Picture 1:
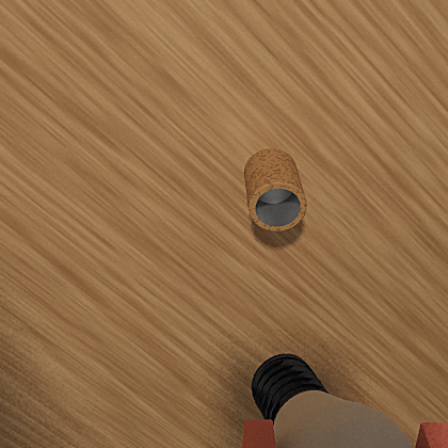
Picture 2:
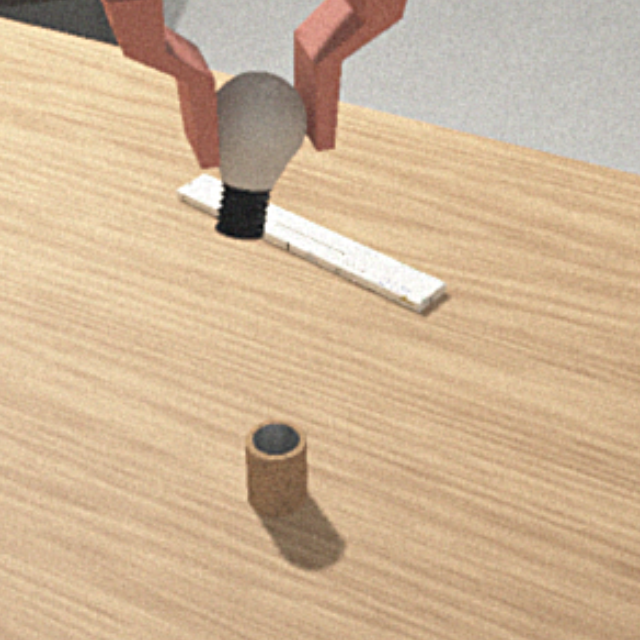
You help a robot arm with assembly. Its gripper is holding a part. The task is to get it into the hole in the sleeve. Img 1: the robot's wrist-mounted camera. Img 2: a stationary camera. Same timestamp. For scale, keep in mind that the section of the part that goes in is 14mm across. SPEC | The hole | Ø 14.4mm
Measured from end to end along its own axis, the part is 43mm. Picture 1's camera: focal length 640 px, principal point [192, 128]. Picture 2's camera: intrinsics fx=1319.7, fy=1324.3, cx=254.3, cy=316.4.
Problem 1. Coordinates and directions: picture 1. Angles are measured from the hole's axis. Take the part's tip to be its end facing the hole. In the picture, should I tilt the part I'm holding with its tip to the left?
No
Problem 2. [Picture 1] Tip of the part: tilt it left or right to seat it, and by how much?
Right by 17°
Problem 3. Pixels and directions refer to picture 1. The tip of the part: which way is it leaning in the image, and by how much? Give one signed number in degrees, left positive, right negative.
17°
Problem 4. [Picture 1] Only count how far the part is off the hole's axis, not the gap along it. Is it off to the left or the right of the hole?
left
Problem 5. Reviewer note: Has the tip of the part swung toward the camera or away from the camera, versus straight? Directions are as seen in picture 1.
The tip has swung 10° away from the camera.
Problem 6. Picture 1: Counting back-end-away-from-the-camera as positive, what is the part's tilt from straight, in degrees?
-10 degrees
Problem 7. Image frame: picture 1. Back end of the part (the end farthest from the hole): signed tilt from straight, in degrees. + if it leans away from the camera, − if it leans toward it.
-10°
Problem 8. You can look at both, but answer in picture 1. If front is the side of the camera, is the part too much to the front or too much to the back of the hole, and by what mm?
Too much to the front, 4.4 mm.
